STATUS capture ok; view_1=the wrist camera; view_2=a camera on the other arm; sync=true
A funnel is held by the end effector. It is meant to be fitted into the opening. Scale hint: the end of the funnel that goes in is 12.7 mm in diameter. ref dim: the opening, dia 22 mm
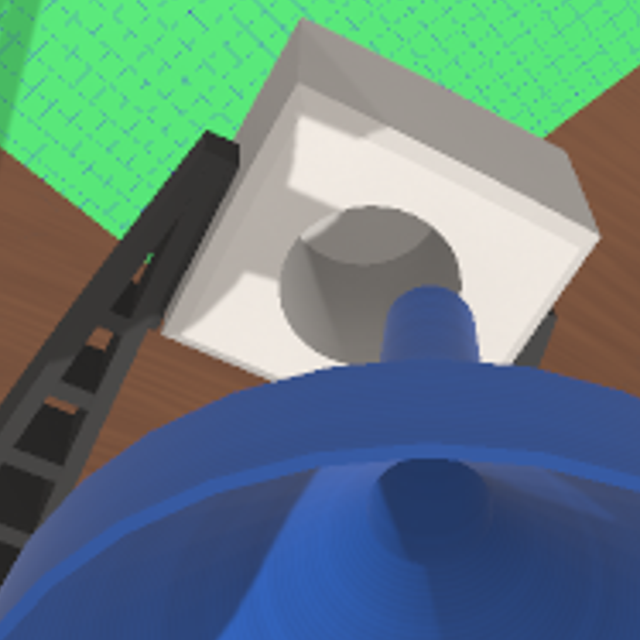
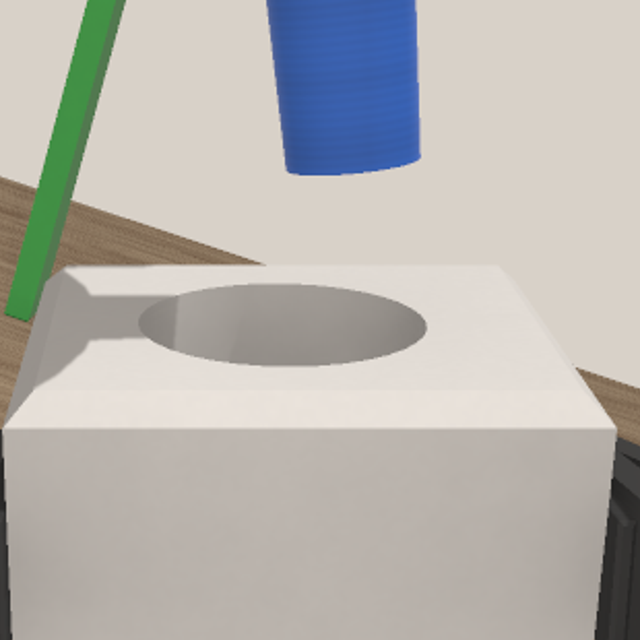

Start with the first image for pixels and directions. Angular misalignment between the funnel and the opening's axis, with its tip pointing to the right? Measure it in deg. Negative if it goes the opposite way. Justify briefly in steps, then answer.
Tip at [430, 327]
50 mm back along its center line: [430, 558]
If it were straight, that would be at [468, 607]
The difference has a component of 33.8 px to the left
At about 11.91 px/mm, that's 33.8 / 11.91 = 2.8 mm
Its back end leans asin(2.8 / 50) = 3° that way, so its tip points to the right
Final answer: 3

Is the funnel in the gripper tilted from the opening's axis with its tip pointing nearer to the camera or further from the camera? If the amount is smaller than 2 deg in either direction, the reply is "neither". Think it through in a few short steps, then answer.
Tip at [430, 327]
50 mm back along its center line: [430, 558]
If it were straight, that would be at [468, 607]
The difference has a component of 49.8 px nearer to the camera
At about 9.23 px/mm, that's 49.8 / 9.23 = 5.4 mm
Its back end leans asin(5.4 / 50) = 6° that way, so its tip points further from the camera
Final answer: further
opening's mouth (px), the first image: [370, 288]
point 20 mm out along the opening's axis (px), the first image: [376, 370]
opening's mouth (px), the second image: [281, 321]
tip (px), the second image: [353, 163]
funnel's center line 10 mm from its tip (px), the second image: [343, 26]
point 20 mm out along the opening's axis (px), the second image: [288, 52]
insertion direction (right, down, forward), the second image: [0.00, 0.92, 0.40]
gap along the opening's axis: 11.3 mm
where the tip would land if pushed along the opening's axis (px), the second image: [347, 308]
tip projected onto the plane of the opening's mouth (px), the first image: [423, 283]

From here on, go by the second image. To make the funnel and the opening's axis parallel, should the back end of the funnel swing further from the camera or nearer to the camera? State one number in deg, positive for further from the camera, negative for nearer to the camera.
-3
